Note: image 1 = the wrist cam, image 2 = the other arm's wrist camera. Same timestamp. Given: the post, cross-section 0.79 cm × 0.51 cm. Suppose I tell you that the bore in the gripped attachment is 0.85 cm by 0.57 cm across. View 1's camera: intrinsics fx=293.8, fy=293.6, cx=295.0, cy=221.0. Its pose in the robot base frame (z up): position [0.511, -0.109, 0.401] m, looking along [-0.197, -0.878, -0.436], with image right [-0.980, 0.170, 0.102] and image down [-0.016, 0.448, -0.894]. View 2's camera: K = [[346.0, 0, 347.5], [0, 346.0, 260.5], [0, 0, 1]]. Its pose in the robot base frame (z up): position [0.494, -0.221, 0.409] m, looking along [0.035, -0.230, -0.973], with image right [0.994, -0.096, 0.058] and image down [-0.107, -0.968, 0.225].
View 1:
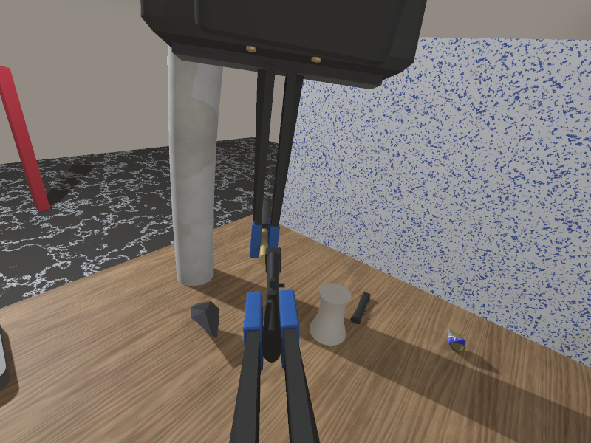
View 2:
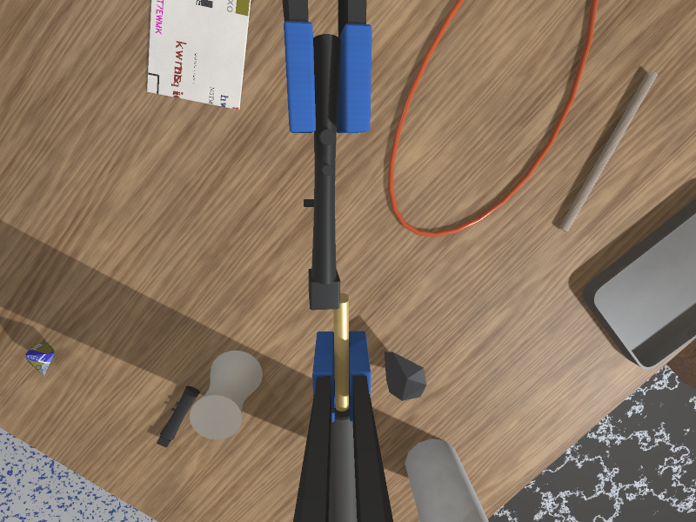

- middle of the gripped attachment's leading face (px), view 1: [273, 256]
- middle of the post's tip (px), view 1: [263, 260]
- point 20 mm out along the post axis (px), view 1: [263, 277]
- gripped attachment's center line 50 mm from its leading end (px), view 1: [272, 308]
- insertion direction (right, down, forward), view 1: [-0.09, -0.34, 0.93]
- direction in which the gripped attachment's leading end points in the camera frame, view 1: [-0.06, -0.35, 0.93]
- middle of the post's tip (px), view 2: [341, 298]
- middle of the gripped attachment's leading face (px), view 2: [323, 301]
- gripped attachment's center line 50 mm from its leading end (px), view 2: [325, 137]
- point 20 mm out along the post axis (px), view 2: [340, 240]
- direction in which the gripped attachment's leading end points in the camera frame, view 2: [-0.03, 0.95, 0.32]
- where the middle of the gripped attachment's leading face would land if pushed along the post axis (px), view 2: [323, 302]
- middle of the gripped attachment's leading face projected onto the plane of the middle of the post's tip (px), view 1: [273, 256]
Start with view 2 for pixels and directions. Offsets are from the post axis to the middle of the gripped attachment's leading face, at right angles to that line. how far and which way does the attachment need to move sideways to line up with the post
6 mm right
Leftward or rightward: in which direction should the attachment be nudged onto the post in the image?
Rightward
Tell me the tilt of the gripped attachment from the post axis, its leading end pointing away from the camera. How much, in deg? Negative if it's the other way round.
-1
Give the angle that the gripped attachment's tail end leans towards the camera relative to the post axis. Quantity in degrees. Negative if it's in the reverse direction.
-1
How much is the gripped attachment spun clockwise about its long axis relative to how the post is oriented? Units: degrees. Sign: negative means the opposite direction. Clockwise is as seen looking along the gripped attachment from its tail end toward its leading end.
-7
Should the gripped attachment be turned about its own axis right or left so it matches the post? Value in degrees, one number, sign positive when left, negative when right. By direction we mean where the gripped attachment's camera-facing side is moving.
7
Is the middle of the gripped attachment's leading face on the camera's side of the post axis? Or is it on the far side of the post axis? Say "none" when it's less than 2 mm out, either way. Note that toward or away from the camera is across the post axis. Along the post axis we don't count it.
camera's side
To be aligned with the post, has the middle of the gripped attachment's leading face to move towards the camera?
no
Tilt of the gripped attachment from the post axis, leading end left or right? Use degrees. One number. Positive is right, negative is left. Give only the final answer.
-2
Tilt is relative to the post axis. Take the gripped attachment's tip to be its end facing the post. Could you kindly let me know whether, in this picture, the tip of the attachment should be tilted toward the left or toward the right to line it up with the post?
The tip should be tilted toward the right.
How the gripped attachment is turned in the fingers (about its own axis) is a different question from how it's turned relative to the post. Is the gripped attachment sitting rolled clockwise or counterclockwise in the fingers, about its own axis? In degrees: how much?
0°
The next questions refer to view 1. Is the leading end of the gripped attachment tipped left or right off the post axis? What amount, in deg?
right, 2°
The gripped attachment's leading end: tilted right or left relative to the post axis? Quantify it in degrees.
right, 2°
